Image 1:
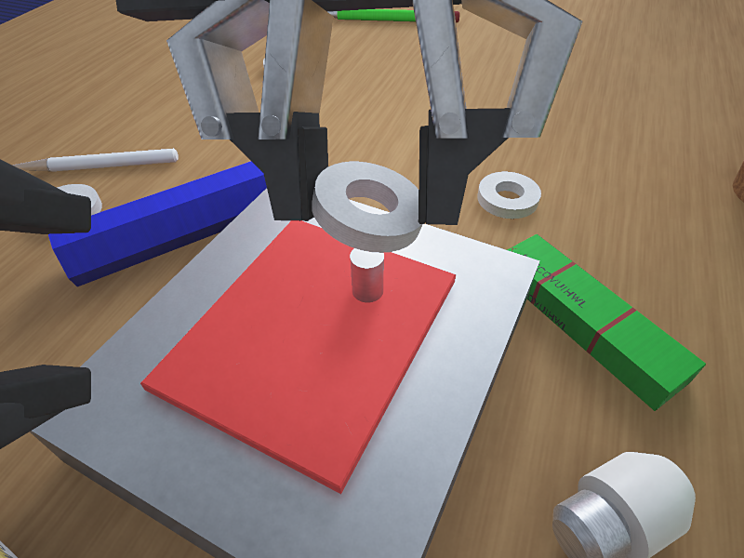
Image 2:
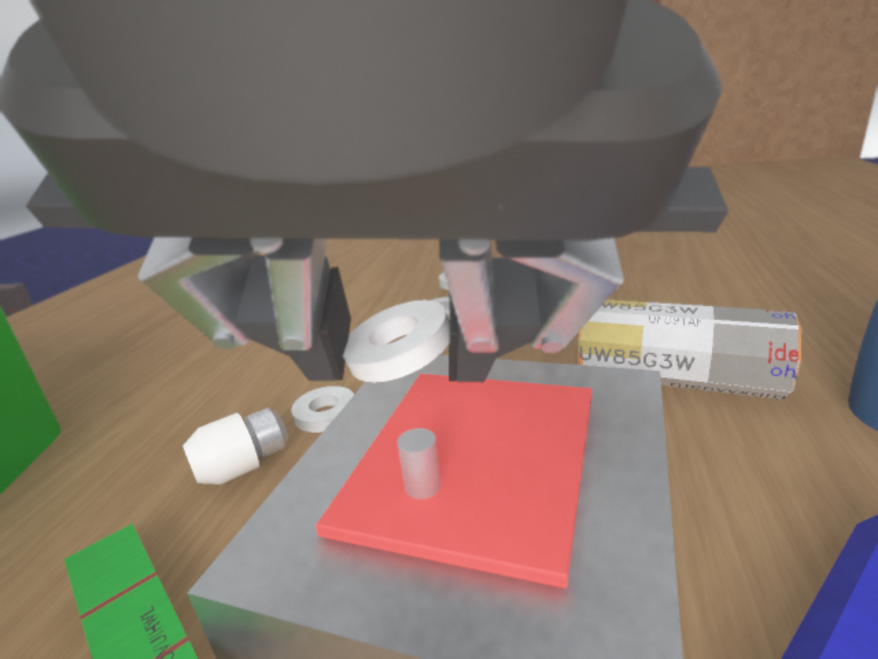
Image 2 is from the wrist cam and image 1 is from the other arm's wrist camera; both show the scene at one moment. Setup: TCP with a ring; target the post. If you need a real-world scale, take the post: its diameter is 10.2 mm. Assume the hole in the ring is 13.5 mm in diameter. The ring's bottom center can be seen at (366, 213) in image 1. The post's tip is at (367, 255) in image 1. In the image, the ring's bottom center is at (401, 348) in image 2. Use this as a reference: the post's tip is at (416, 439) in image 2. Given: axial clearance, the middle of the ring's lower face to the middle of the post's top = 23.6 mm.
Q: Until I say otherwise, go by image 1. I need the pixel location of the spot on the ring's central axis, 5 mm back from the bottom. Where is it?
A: (371, 198)

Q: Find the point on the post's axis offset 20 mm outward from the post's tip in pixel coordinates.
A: (366, 203)

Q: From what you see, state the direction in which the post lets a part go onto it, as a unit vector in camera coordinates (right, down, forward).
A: [0.01, 0.67, 0.74]

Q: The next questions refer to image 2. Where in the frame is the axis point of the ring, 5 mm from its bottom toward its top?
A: (394, 332)

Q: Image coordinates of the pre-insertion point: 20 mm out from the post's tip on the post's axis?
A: (407, 375)

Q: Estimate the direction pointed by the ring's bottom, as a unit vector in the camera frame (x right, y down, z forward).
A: [0.34, 0.82, 0.45]

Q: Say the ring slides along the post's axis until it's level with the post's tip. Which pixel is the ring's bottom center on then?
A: (412, 422)

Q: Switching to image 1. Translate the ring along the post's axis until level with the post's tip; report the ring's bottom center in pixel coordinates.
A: (367, 276)

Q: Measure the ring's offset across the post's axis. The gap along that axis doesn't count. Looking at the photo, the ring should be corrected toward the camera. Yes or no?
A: No

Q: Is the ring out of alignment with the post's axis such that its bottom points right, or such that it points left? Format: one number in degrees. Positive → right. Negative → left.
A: -15

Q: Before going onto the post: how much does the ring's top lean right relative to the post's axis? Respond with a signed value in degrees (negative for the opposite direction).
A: 15

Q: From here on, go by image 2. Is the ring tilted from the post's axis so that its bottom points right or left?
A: Right

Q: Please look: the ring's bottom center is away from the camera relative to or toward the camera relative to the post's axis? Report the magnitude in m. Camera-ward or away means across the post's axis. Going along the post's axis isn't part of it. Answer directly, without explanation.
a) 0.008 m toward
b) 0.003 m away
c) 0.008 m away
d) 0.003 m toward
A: c

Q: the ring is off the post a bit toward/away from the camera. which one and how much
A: away, 8 mm
